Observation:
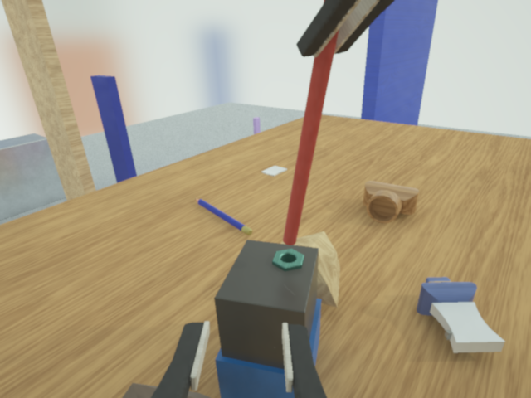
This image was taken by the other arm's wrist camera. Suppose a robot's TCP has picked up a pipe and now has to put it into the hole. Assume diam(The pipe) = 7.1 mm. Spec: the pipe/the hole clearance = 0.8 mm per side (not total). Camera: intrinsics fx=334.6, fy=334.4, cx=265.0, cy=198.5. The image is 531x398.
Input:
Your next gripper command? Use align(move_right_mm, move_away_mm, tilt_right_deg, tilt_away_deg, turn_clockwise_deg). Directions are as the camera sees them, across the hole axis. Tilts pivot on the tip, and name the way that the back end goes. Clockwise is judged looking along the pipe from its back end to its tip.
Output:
align(-0.6, 2.4, -8, 8, 0)
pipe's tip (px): [289, 240]
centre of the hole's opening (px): [288, 257]
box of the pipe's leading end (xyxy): [282, 236, 296, 245]
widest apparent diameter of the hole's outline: 16 px
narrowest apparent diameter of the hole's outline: 9 px
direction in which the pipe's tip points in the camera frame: [-0.10, 0.82, 0.57]
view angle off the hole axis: 54.0 degrees
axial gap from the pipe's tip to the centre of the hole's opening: 12.5 mm
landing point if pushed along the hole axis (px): [289, 260]
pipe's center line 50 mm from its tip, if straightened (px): [289, 149]
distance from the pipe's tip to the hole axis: 2.5 mm
